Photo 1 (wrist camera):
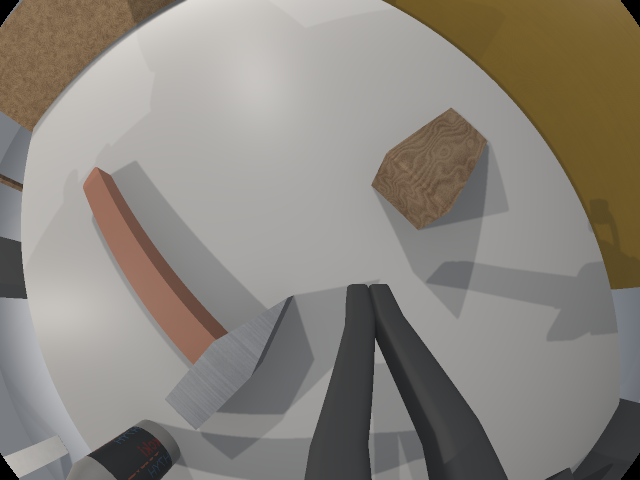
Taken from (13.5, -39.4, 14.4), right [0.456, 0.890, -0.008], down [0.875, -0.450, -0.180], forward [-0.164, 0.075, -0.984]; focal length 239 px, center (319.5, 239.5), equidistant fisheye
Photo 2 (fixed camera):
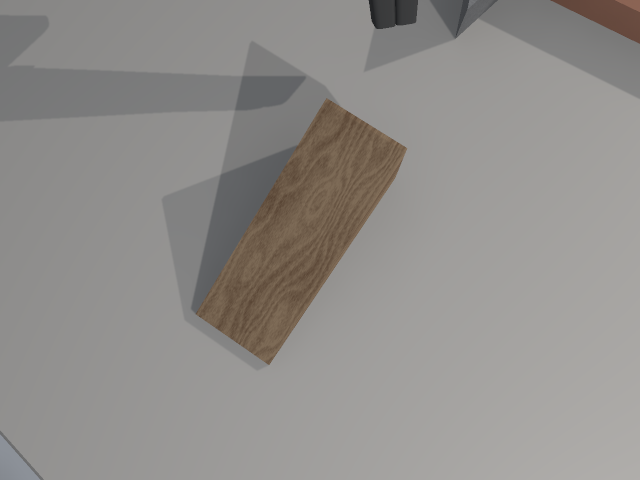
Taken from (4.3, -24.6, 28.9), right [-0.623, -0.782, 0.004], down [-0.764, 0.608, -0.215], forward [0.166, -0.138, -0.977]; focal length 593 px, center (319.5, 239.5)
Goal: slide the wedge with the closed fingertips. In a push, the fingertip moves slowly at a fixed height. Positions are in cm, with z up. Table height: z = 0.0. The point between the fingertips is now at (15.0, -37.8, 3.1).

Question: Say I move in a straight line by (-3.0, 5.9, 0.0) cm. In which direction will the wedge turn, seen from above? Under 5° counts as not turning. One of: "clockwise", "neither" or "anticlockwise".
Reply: neither
